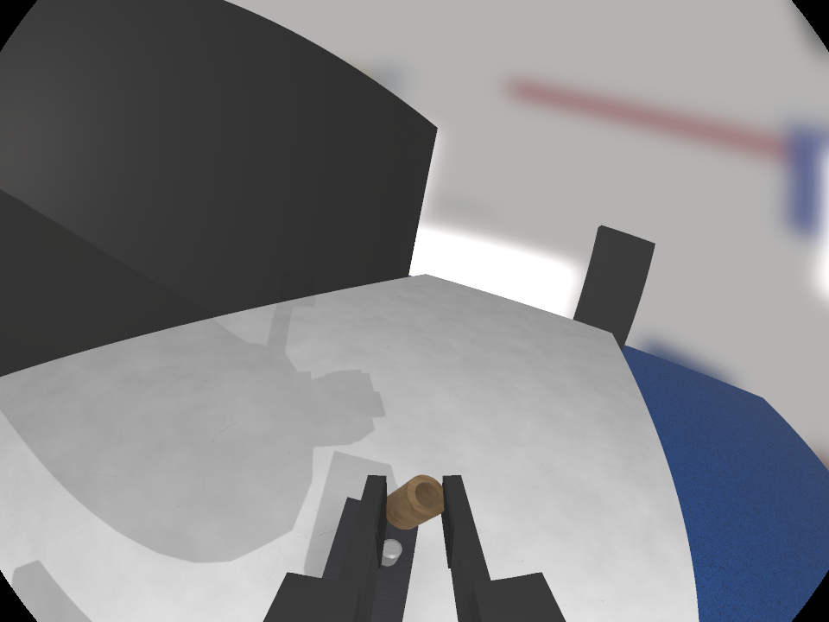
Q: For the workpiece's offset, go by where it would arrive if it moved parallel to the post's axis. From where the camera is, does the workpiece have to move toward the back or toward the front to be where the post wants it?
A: front

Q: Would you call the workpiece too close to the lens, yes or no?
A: No

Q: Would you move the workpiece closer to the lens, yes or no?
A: Yes

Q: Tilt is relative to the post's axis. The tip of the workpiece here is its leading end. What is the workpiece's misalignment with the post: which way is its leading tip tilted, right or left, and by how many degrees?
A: Left, 21 degrees

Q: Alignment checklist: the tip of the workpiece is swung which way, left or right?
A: left
